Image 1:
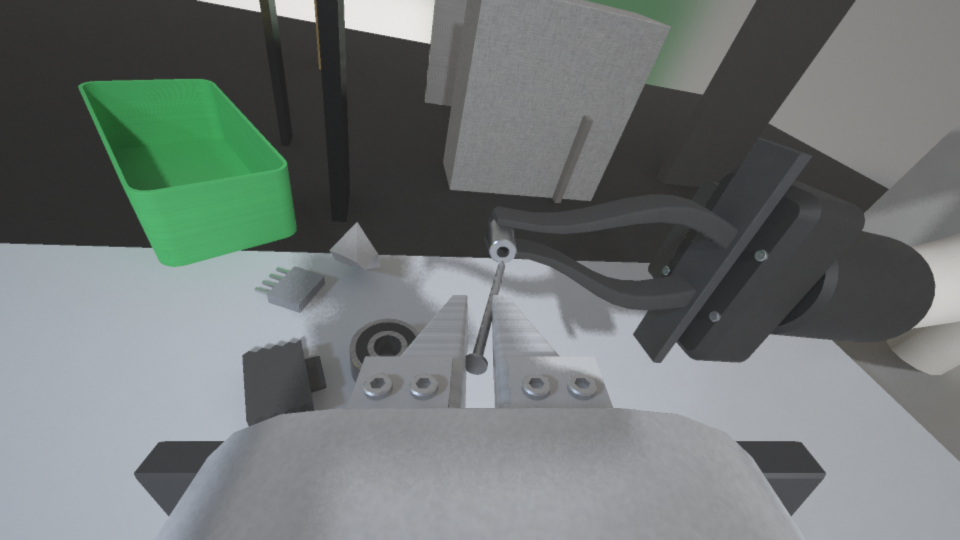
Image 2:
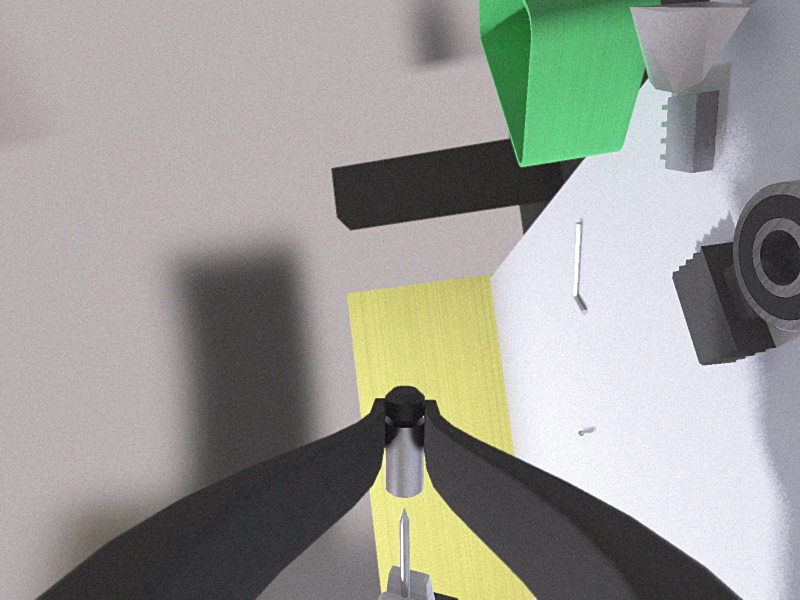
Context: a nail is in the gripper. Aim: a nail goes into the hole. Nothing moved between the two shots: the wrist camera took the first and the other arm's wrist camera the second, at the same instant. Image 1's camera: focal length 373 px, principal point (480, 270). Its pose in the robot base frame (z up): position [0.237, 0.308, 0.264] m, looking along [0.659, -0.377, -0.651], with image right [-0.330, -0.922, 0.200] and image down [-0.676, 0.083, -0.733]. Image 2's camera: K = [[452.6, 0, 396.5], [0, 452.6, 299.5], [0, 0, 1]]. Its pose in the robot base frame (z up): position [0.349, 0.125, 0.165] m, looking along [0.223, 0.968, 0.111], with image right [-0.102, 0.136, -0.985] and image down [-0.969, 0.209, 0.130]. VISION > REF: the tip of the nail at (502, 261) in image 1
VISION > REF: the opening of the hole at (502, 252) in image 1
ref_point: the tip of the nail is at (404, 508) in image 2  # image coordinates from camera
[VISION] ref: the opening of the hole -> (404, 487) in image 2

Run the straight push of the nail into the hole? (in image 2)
Not yet. Swing the nail's tail end 11° nearer to the camera, pivoting on its tip. Then slide it straight in.

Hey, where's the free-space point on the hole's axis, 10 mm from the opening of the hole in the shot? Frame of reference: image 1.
(504, 266)

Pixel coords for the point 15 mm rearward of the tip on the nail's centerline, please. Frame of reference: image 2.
(404, 552)

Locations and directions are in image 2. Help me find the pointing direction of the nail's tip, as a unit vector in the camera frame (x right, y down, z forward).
[-0.01, -0.94, -0.34]

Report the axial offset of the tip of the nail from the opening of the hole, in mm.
6.3

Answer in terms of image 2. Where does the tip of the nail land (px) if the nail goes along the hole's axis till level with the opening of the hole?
(404, 486)

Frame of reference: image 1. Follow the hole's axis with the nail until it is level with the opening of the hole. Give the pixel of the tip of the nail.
(502, 252)

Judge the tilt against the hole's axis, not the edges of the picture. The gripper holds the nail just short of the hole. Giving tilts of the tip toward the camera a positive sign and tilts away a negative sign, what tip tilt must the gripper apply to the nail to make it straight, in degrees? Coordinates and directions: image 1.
+3°

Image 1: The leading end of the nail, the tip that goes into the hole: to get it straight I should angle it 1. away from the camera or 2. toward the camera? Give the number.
2
